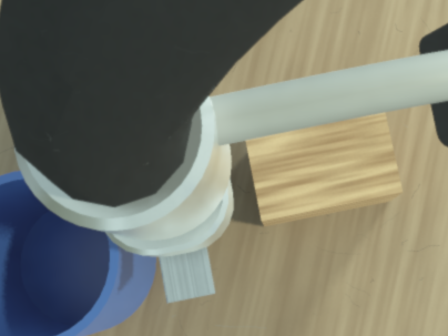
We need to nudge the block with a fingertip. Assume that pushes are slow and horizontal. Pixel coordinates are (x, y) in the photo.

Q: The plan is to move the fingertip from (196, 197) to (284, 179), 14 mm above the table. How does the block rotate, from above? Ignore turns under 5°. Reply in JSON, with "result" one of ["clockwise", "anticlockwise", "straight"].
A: {"result": "straight"}

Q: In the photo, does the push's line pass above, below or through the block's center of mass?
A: Through it
